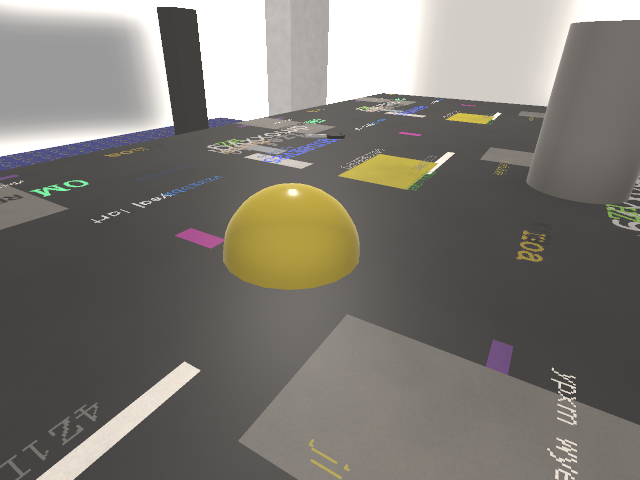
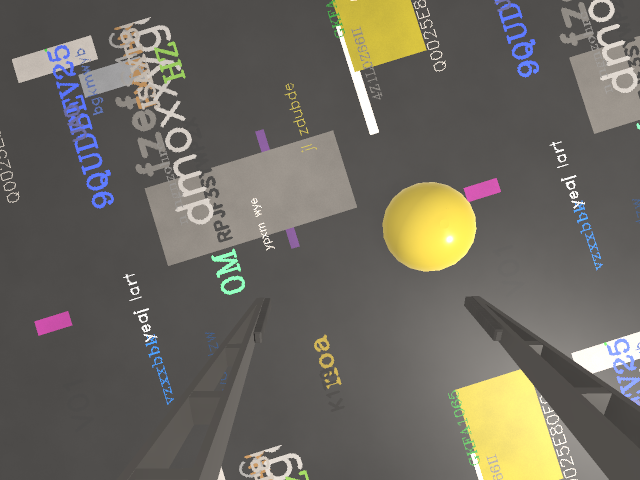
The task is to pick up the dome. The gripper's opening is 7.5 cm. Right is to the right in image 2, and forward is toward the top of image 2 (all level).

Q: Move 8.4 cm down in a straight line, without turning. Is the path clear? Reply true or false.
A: true
